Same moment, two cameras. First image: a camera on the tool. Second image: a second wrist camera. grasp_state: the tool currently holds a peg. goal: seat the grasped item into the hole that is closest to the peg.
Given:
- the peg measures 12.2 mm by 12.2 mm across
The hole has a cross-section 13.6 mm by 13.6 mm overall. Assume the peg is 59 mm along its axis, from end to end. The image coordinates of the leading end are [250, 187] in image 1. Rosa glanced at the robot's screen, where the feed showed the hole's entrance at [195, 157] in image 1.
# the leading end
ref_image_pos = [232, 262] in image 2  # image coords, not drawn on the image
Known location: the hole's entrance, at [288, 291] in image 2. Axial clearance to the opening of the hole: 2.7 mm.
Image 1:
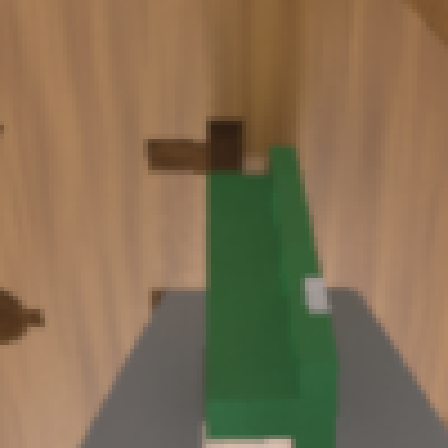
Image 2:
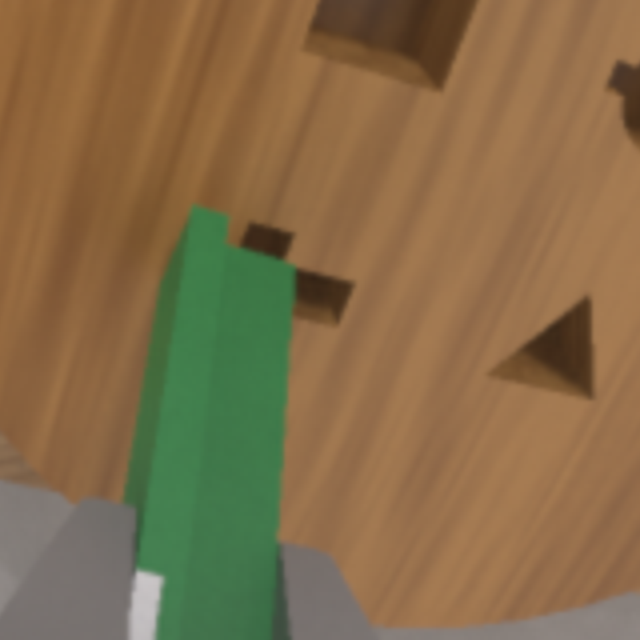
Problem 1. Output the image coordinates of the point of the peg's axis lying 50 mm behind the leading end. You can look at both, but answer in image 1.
[267, 370]
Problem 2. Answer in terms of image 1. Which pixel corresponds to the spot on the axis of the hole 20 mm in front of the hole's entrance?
[185, 256]
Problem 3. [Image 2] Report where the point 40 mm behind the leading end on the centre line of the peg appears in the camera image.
[191, 610]
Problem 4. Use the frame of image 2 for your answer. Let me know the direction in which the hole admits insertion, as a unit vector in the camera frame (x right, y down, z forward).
[-0.06, -0.48, 0.88]
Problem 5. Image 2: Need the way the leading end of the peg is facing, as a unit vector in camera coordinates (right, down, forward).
[0.10, -0.71, 0.70]
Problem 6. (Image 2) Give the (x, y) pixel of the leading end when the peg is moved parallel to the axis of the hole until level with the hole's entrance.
[229, 250]
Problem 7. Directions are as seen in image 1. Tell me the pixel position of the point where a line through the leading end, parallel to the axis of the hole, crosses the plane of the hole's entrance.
[251, 175]
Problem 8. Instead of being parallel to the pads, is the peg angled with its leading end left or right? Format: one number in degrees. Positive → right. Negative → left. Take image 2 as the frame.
1
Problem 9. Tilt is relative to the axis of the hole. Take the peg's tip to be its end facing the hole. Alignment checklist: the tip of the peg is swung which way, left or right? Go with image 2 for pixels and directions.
right
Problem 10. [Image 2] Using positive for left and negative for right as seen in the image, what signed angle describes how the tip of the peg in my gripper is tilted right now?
-12°
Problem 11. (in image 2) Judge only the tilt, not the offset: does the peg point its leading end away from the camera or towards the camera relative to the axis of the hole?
Towards
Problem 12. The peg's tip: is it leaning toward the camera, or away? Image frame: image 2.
toward
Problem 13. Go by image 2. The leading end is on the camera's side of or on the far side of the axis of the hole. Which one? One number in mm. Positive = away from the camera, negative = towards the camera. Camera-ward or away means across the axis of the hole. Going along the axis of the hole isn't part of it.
-6.4
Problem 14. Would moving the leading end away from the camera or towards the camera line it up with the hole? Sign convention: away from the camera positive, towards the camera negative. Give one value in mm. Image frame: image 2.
6.4
